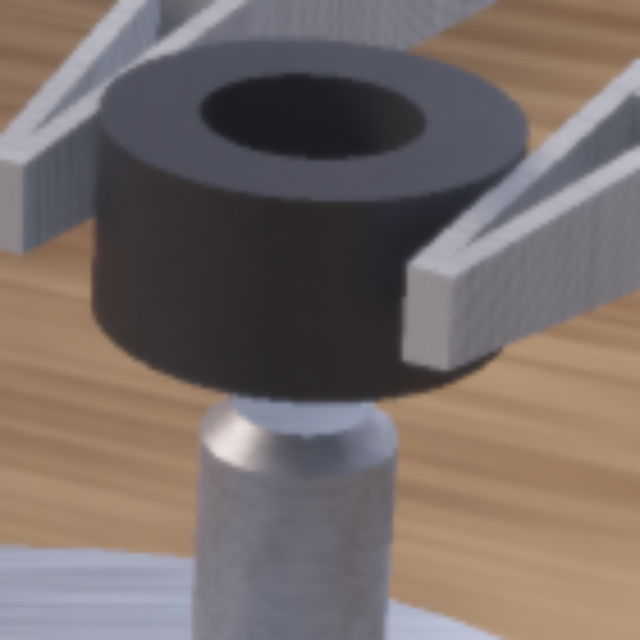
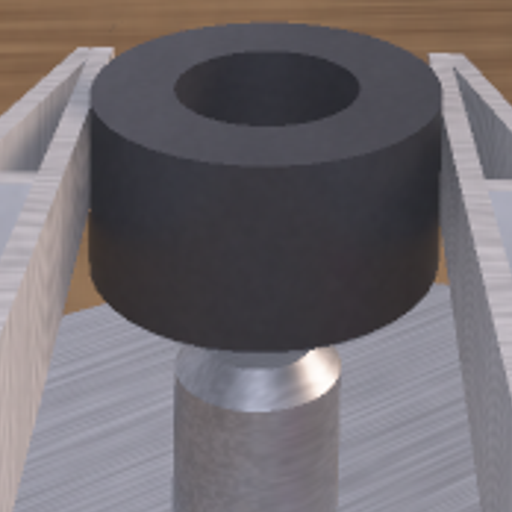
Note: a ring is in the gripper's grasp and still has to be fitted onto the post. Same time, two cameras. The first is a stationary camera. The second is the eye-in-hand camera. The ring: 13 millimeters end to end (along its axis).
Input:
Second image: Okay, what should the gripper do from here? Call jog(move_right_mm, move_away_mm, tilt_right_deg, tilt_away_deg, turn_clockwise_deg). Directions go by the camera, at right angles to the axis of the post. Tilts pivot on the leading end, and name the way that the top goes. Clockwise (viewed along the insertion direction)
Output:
jog(-0.3, 0.0, 0, 1, 0)
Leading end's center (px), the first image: [300, 313]
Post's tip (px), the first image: [300, 404]
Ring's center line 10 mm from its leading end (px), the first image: [309, 166]
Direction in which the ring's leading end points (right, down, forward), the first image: [-0.02, 0.91, 0.41]
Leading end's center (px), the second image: [264, 257]
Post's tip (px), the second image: [258, 337]
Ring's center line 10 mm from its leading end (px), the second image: [266, 130]
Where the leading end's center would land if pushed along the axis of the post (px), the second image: [263, 337]
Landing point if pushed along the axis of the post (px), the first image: [295, 403]

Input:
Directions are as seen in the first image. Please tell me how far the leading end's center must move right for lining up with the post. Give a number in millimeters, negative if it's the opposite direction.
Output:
+0.3
